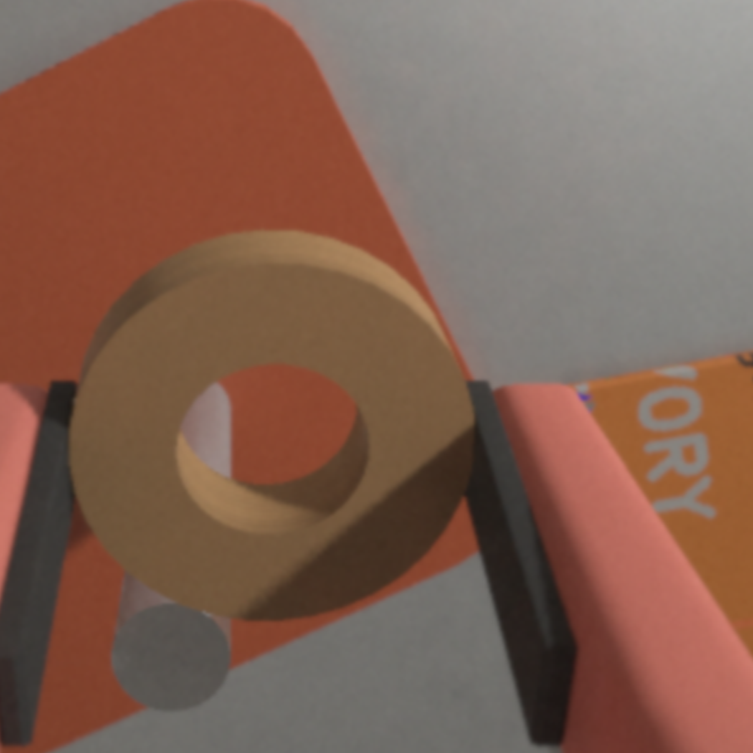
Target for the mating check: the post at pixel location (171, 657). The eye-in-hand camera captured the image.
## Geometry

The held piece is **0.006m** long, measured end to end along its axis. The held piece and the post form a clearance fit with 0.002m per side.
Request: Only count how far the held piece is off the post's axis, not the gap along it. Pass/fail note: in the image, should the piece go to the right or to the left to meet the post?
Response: To the left
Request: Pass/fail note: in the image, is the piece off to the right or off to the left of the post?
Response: Off to the right
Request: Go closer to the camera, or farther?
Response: Farther.
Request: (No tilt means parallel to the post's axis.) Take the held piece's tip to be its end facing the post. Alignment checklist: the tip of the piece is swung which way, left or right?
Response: left
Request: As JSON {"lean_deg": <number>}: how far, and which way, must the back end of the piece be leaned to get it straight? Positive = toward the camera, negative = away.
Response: {"lean_deg": 7}
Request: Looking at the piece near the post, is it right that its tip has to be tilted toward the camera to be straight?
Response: No
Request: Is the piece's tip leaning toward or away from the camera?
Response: It's leaning toward the camera.
